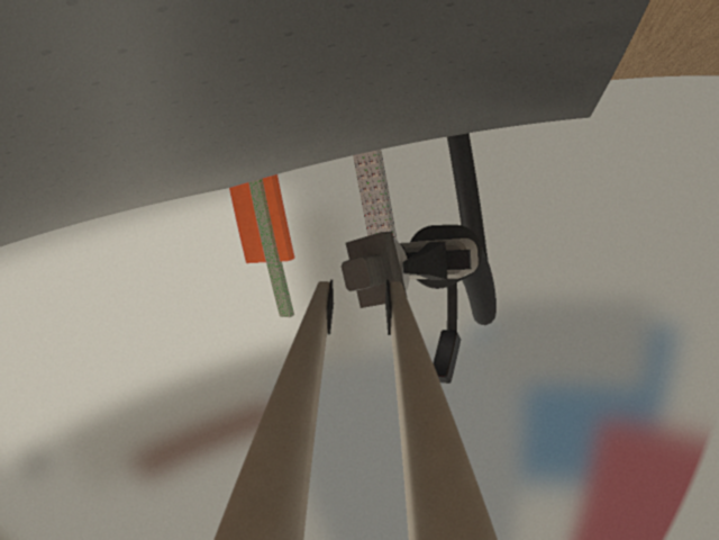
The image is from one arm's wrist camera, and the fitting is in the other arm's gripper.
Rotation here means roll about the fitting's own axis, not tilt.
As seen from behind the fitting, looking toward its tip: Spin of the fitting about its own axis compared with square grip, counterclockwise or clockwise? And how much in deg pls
9.9° clockwise
